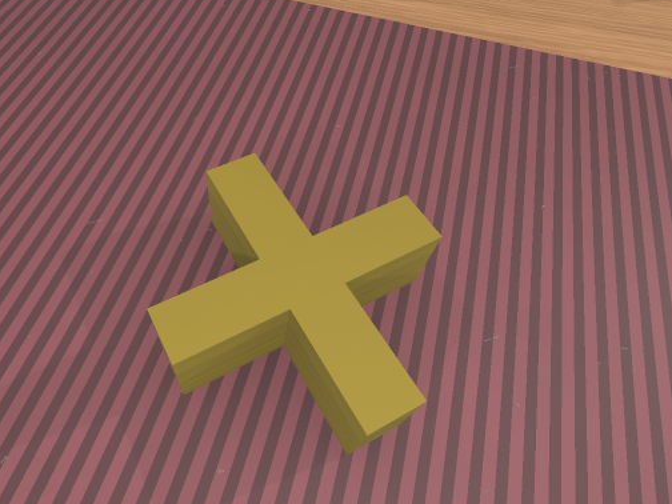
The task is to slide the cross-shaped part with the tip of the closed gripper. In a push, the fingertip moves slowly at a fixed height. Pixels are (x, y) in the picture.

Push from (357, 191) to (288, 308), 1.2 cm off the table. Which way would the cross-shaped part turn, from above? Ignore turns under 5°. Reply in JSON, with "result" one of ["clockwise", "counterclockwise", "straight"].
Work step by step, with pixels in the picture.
In the picture, it goes mostly down.
The center of mass is at (297, 292). Projected to the push's height, it's at (296, 297).
The push's line passes through the center of mass.
Pushing down, through the center of mass, slides it with almost no turn.
Answer: {"result": "straight"}
